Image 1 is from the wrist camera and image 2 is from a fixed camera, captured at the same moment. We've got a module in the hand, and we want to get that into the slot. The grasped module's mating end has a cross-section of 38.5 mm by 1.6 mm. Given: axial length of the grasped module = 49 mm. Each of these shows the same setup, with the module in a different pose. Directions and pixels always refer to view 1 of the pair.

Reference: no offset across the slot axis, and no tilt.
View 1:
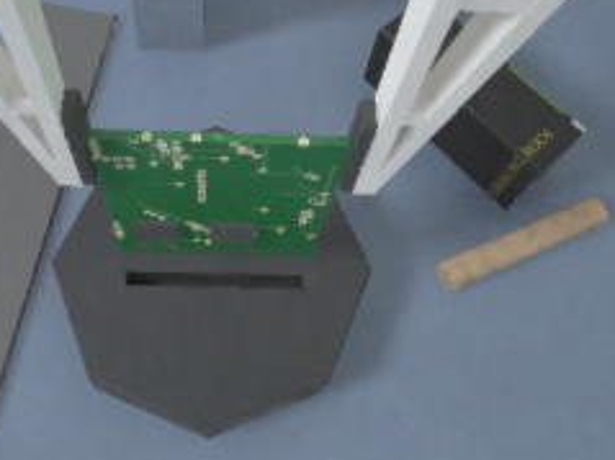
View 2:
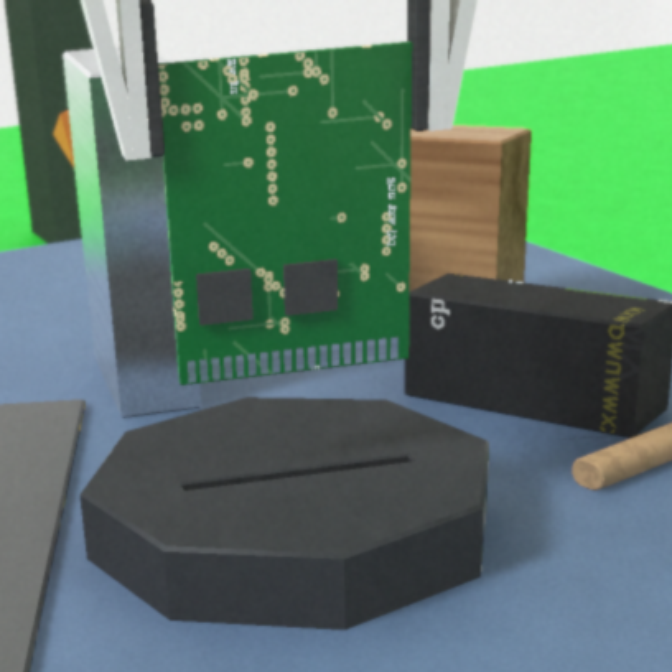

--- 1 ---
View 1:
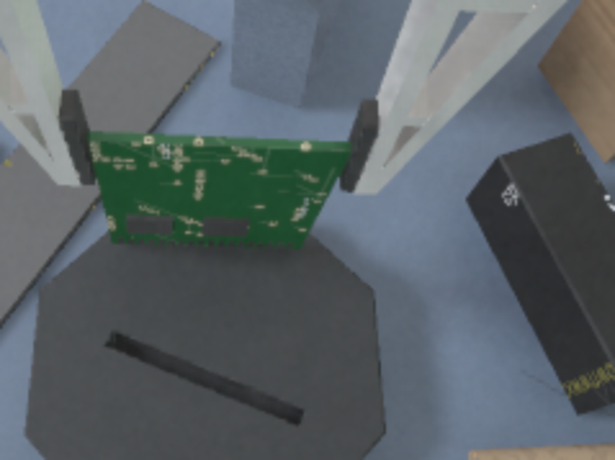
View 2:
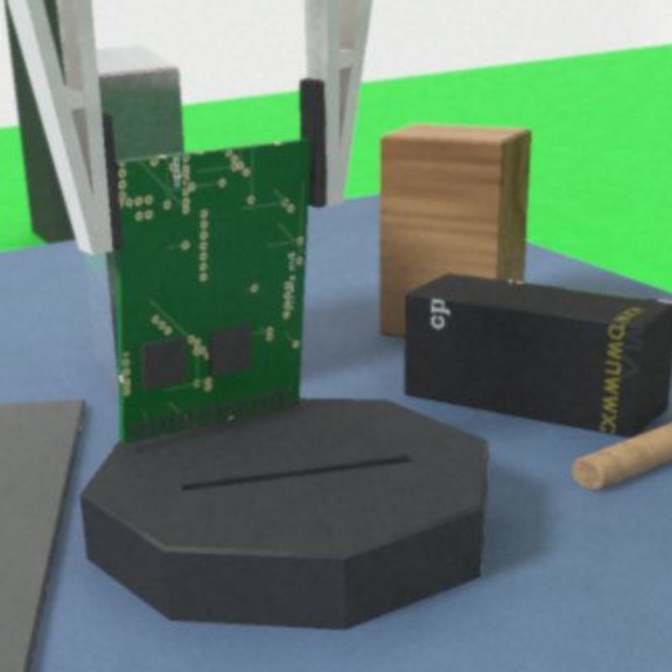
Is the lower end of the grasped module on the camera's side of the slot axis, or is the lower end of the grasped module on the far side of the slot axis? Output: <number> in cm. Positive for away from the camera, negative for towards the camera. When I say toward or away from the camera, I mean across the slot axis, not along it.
2.7
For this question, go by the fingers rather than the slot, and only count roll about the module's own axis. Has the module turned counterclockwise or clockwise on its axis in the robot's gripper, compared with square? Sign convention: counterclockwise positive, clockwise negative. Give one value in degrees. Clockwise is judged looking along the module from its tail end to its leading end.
0.6
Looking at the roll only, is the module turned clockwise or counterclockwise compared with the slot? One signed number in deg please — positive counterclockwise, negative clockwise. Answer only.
22.0
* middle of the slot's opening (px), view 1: (204, 377)
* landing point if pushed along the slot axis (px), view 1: (207, 244)
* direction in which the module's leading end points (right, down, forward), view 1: [-0.10, 0.37, 0.93]

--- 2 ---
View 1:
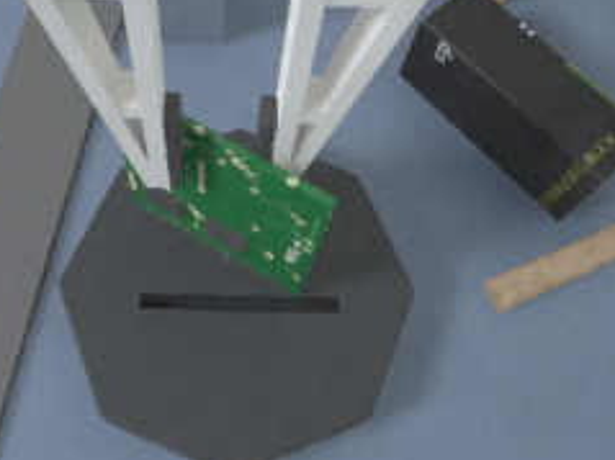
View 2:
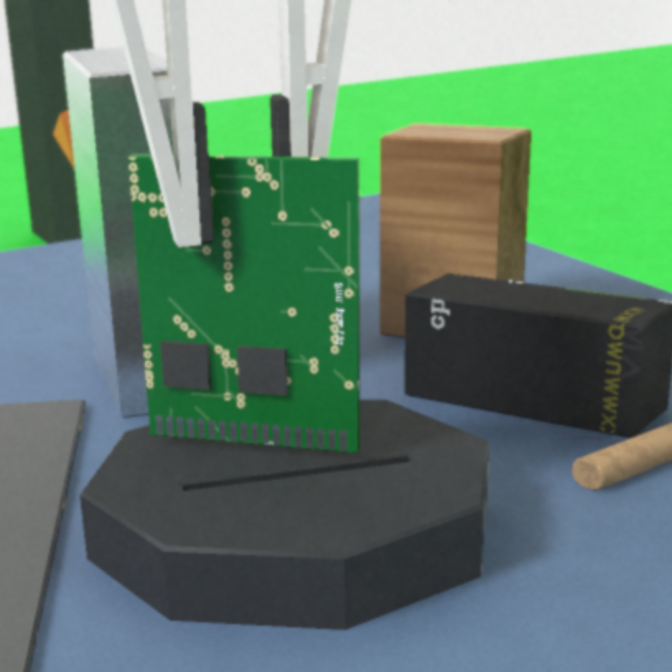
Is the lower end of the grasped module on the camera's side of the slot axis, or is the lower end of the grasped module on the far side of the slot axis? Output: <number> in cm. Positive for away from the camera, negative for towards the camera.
1.1
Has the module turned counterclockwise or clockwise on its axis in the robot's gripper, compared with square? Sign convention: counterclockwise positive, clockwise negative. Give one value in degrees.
-29.9
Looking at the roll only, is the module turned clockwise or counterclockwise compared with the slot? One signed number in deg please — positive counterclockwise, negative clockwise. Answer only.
-29.9
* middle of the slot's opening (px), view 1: (241, 302)
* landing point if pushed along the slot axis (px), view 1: (215, 249)
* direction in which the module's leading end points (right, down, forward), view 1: [-0.05, 0.39, 0.92]

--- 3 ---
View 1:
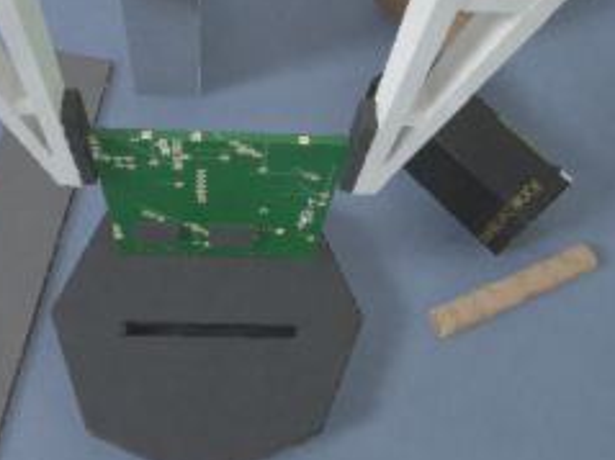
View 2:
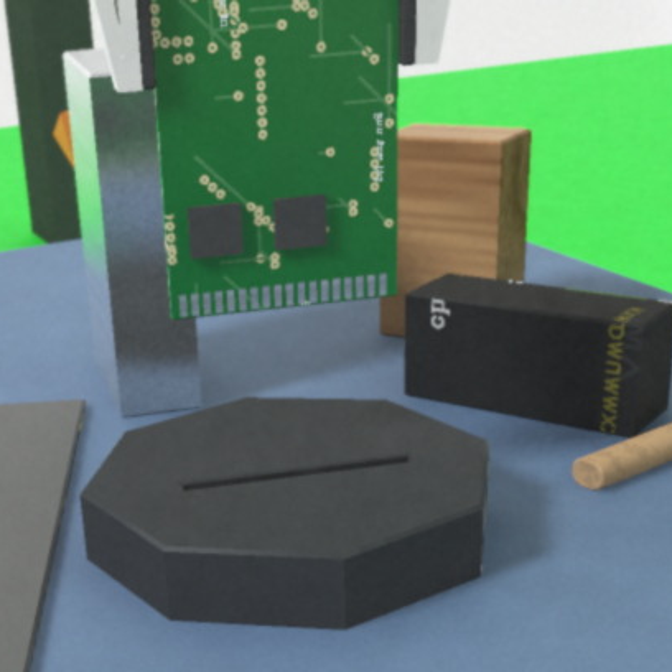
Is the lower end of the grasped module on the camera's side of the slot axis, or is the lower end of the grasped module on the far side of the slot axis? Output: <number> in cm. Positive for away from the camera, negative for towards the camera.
0.9
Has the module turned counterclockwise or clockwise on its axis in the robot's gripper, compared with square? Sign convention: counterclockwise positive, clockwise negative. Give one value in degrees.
0.0
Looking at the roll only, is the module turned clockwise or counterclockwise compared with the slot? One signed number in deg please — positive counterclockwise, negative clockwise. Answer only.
0.0
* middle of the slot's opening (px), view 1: (211, 329)
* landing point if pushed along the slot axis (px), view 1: (214, 293)
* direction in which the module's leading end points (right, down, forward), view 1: [-0.05, 0.43, 0.90]
